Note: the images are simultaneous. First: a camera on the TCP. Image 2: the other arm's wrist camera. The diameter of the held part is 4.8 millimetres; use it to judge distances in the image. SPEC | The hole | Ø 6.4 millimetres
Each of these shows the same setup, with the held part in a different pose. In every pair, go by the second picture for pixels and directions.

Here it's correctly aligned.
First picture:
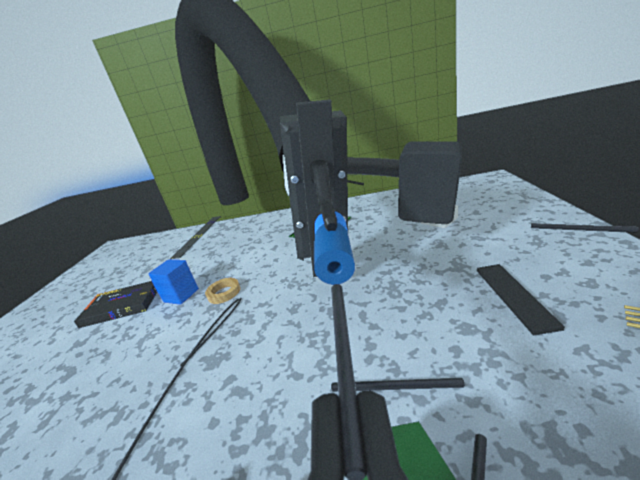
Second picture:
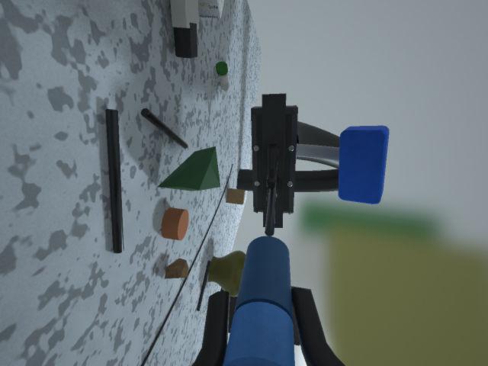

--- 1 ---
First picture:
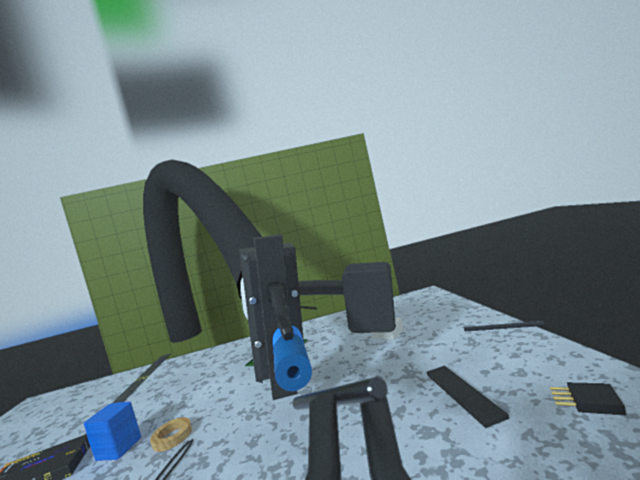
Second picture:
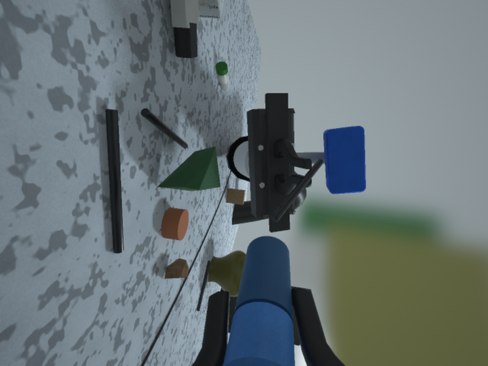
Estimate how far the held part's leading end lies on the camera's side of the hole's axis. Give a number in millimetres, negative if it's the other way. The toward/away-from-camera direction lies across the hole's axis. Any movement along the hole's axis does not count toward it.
-0.7

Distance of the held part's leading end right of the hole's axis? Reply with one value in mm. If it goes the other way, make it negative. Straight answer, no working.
1.9

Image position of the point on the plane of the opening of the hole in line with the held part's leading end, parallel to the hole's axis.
[272, 255]

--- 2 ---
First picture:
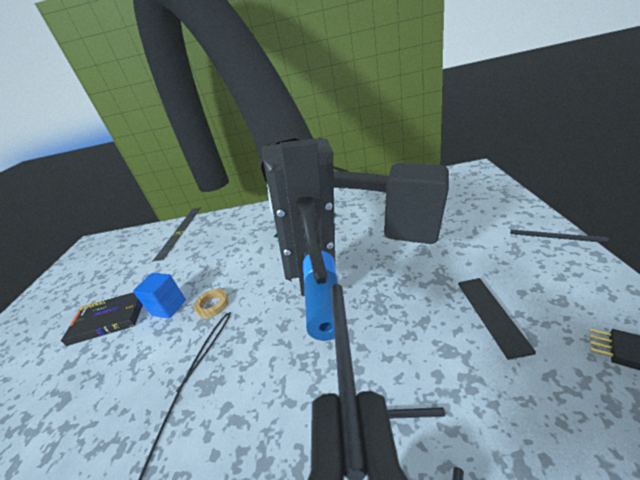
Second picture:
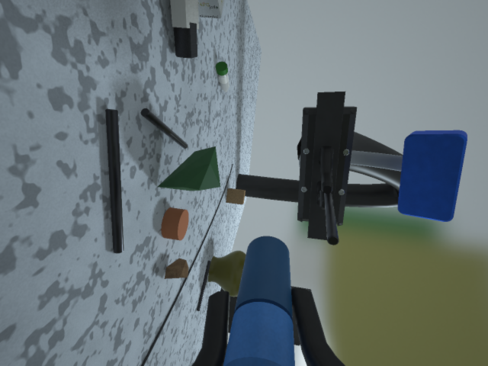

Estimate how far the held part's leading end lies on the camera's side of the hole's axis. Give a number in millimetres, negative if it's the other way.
1.7

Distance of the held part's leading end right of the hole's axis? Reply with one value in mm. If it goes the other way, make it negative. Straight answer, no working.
28.2

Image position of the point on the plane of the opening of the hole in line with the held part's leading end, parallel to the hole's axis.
[335, 246]

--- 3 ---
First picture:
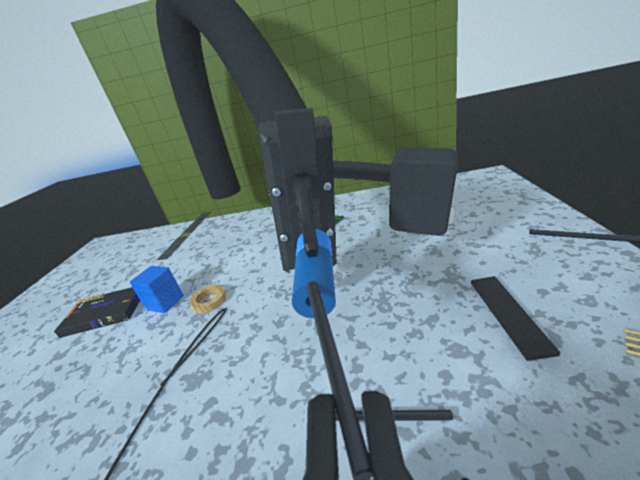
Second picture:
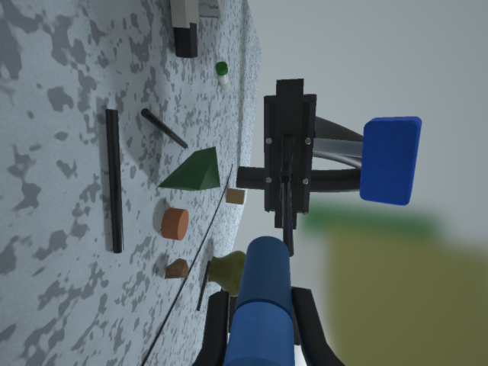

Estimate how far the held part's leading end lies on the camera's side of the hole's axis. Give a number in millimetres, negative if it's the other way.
0.1

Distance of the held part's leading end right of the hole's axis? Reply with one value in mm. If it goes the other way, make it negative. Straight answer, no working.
8.9

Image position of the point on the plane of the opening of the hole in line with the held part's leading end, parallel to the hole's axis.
[288, 254]

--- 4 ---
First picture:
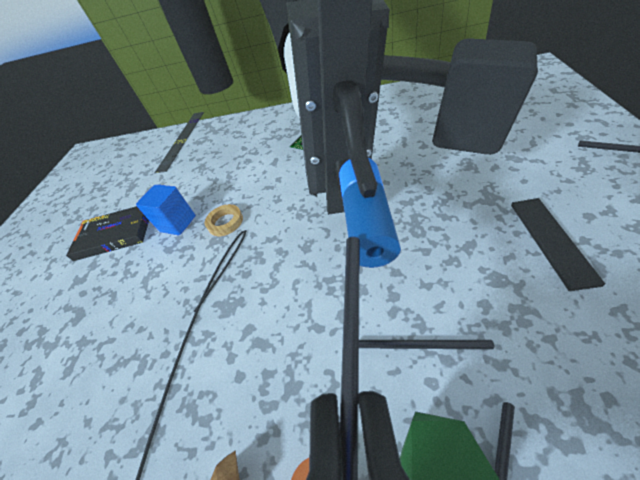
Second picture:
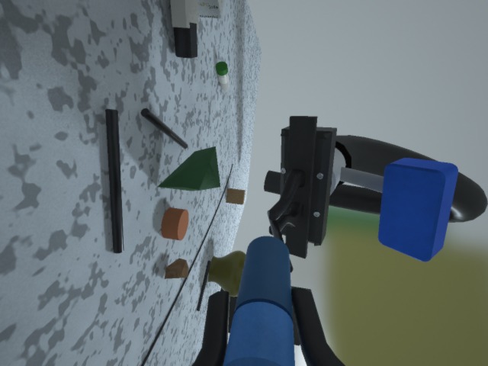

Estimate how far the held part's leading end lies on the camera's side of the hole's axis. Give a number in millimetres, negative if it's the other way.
-8.6

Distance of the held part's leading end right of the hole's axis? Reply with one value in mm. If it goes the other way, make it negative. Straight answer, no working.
9.0

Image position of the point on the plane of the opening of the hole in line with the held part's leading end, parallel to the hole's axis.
[288, 270]

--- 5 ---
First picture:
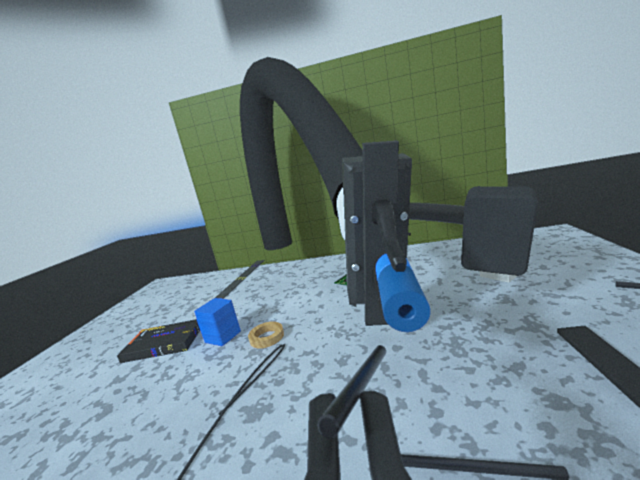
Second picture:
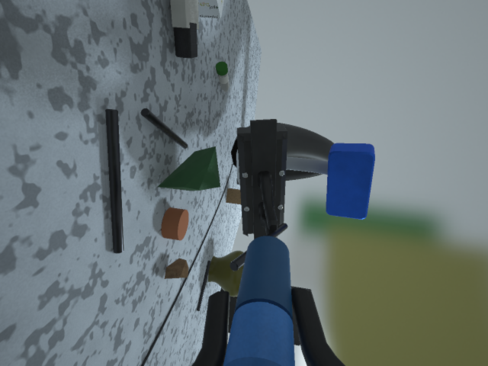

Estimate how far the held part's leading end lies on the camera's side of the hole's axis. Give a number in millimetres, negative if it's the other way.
-13.4

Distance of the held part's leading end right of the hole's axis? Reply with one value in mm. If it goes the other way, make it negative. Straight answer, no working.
-14.4

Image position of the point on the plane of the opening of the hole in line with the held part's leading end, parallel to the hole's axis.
[232, 270]
